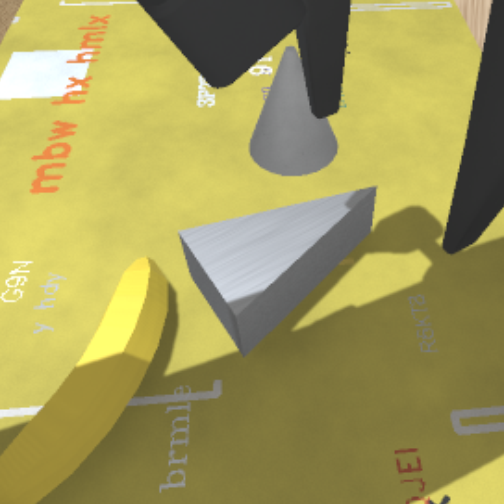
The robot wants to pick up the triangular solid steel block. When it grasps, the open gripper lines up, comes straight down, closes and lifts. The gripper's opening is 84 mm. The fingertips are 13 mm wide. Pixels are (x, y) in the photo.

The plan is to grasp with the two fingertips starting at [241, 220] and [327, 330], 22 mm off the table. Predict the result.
It's held firmly, and lifts cleanly.
